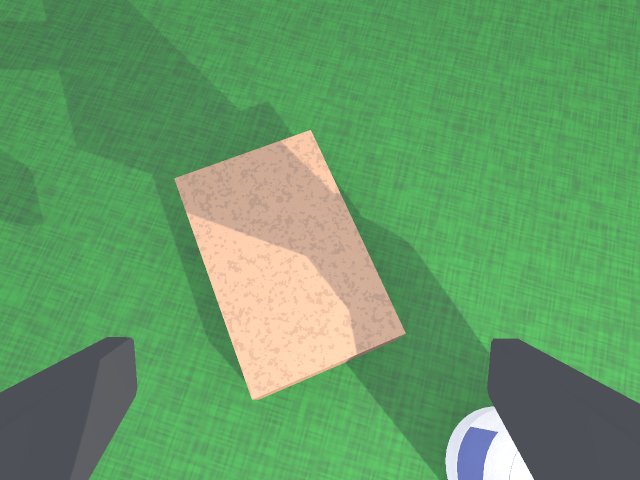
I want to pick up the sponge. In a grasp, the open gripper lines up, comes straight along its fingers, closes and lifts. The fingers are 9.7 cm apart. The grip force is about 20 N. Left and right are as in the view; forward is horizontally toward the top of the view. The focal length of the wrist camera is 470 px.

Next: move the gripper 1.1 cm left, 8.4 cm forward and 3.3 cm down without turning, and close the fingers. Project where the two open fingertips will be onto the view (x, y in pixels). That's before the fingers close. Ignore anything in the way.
(163, 149) and (408, 151)

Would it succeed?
No.

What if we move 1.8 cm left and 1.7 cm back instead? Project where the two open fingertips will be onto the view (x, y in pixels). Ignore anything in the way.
(56, 432) and (427, 432)

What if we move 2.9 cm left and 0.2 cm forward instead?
(31, 355) and (384, 356)
